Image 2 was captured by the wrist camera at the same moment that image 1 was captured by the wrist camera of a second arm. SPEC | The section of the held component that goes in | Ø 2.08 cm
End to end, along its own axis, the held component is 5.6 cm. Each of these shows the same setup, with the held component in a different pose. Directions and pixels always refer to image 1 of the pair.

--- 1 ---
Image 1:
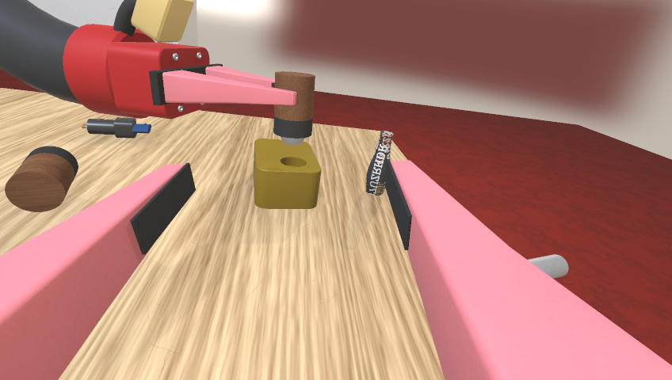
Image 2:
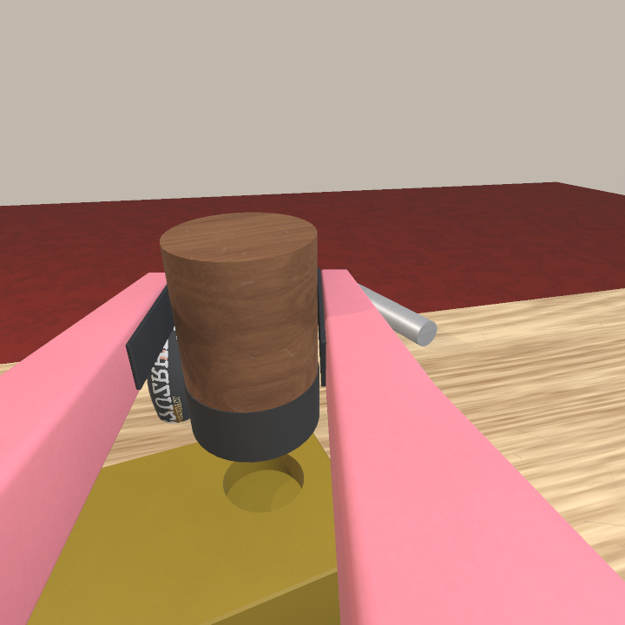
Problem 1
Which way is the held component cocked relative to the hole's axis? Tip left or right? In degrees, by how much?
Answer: 3° right

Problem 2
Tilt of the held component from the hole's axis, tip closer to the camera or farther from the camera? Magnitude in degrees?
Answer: 2° closer

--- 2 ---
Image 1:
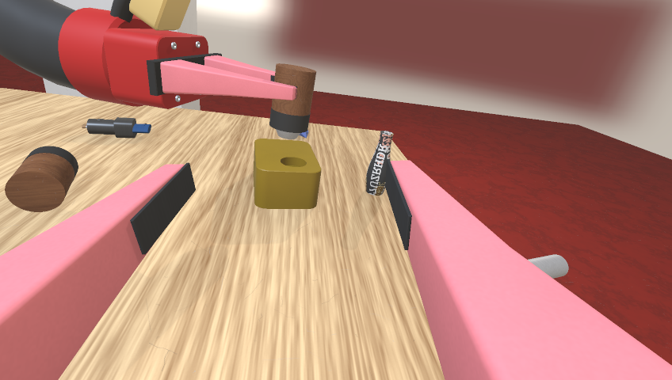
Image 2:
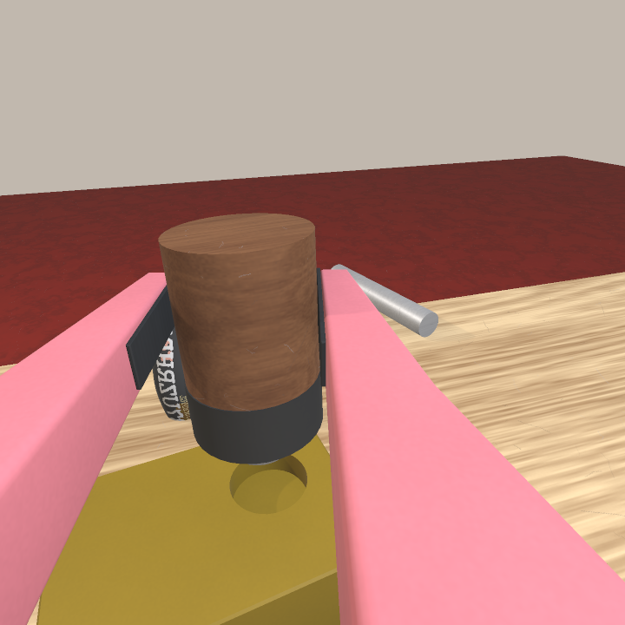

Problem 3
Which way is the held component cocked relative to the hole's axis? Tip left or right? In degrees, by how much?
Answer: 3° left

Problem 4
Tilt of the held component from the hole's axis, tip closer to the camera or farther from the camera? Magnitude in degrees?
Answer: 1° closer

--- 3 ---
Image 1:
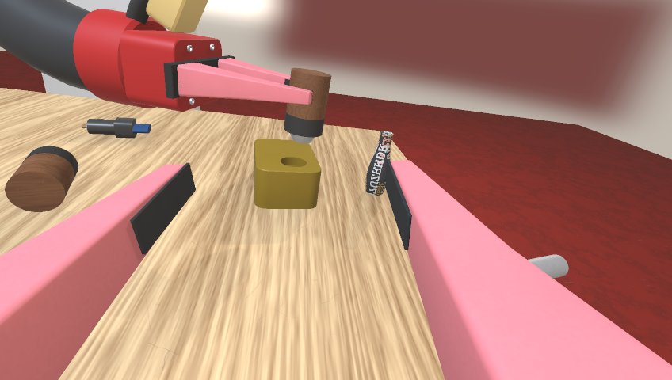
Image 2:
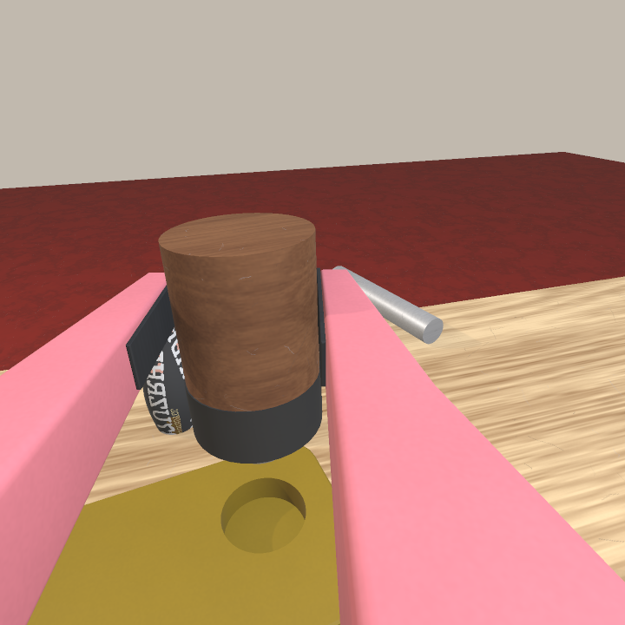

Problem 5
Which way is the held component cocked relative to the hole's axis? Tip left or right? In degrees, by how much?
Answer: 2° left

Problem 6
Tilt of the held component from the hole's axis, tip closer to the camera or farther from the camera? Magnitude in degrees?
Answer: 1° closer

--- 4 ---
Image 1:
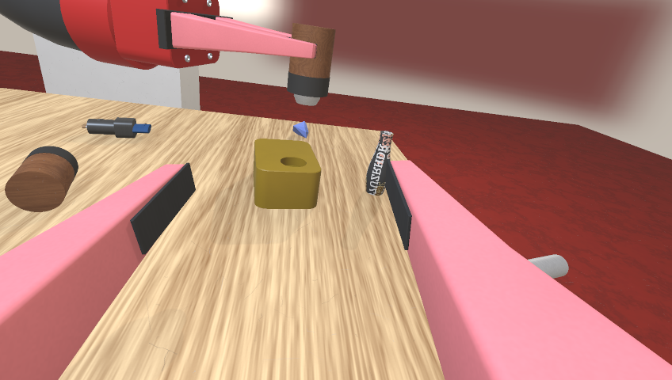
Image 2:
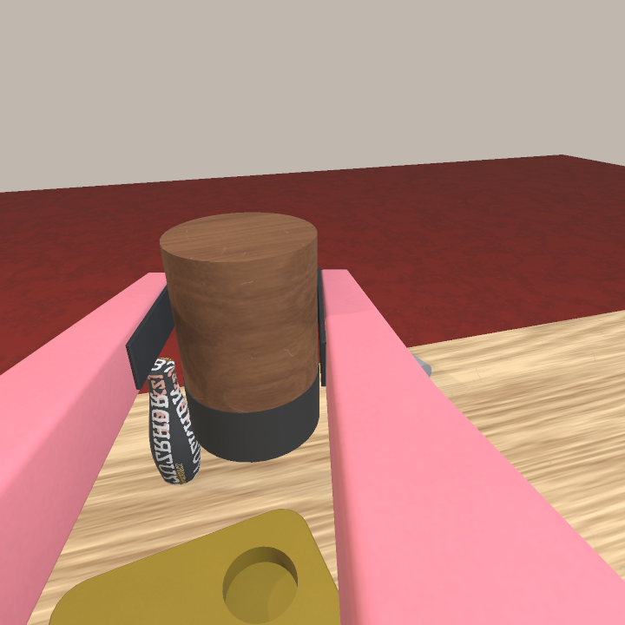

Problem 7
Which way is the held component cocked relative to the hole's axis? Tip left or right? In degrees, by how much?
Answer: 0°

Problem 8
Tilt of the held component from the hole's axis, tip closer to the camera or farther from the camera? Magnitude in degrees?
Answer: 0°

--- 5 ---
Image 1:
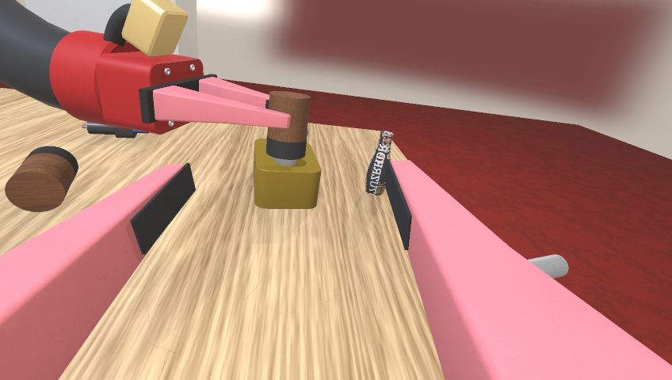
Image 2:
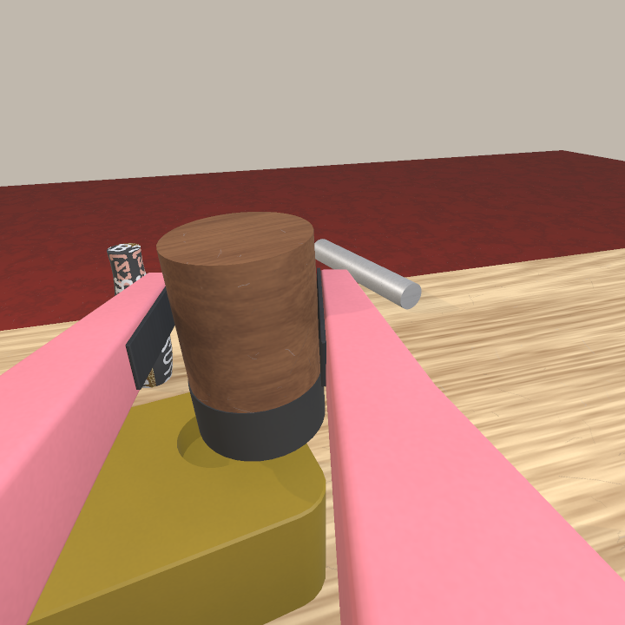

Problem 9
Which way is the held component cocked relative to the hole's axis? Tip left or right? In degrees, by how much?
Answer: 0°

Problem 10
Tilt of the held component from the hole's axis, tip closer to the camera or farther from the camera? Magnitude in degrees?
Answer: 3° closer

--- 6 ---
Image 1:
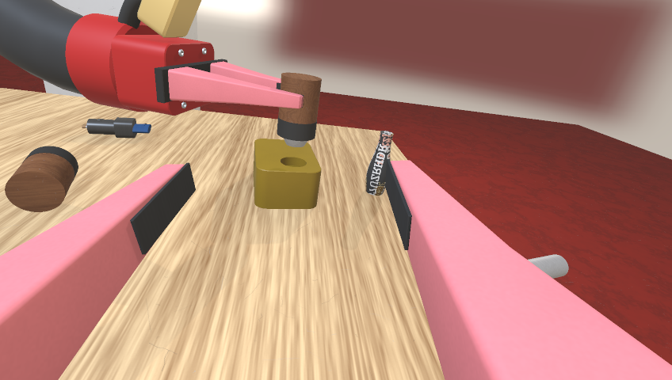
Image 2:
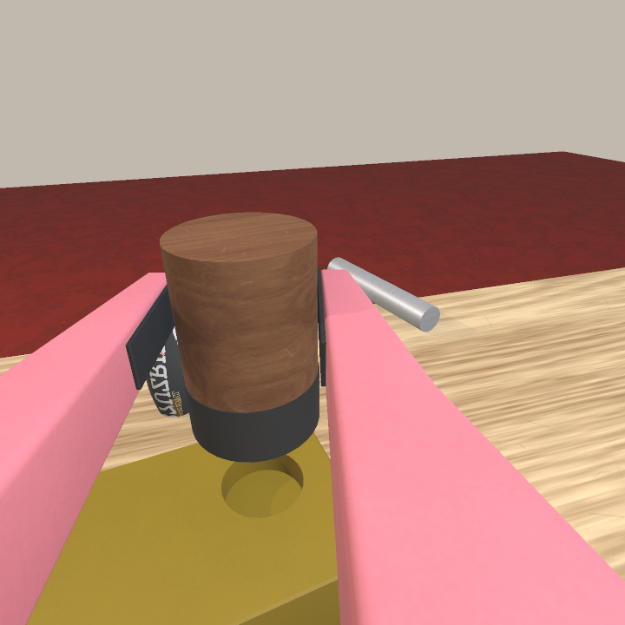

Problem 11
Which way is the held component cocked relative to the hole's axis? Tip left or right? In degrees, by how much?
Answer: 0°

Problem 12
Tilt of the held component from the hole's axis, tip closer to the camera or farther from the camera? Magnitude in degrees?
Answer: 0°
